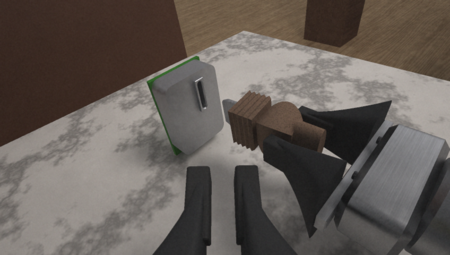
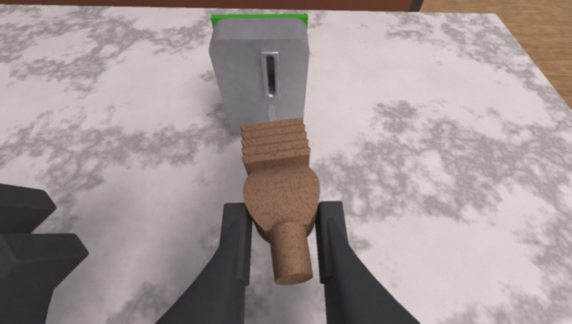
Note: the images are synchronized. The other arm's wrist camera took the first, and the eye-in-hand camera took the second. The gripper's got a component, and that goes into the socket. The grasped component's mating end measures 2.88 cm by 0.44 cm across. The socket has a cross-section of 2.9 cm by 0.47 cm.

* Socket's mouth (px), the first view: (202, 95)
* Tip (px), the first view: (225, 111)
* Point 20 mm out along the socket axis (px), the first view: (217, 102)
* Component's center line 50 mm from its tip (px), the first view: (276, 130)
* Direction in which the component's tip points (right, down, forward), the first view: [-0.78, -0.33, 0.53]
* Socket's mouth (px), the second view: (271, 77)
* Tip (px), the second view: (271, 119)
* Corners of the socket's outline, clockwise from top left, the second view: (265, 57), (274, 57), (275, 95), (268, 95)
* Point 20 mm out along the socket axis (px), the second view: (270, 101)
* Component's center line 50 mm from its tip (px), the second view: (282, 199)
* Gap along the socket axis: 28.7 mm
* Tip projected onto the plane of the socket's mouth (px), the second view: (271, 84)
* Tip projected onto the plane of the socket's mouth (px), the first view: (203, 100)

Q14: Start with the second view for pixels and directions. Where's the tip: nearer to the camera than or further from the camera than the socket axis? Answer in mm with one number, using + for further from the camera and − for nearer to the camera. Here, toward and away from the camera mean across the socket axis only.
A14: 5.4

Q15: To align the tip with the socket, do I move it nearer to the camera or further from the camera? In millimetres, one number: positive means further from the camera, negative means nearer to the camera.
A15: -5.4

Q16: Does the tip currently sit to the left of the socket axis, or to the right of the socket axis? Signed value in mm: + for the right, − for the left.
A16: 0.4

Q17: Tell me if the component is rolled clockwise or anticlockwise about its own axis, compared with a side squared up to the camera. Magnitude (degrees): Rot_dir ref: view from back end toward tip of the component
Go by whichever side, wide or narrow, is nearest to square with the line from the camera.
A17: Clockwise, 1°

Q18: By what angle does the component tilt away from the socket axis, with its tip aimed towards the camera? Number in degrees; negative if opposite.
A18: -1

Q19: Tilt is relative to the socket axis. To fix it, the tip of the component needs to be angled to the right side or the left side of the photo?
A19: It needs to be angled to the right side.

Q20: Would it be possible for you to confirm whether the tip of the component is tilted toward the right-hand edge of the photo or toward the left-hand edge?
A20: It is tilted toward the left-hand edge.
